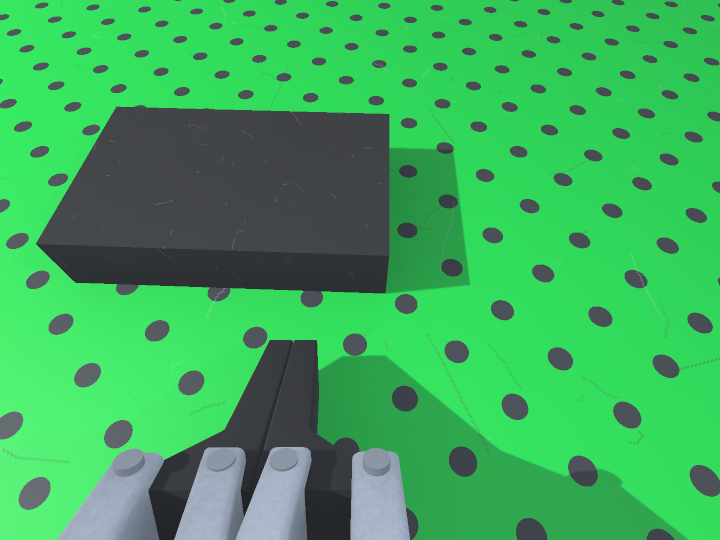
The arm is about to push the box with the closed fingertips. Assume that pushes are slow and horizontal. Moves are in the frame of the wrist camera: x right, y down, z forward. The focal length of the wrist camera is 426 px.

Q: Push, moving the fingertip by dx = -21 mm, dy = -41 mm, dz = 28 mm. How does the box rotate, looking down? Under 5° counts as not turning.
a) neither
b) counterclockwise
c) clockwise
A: a
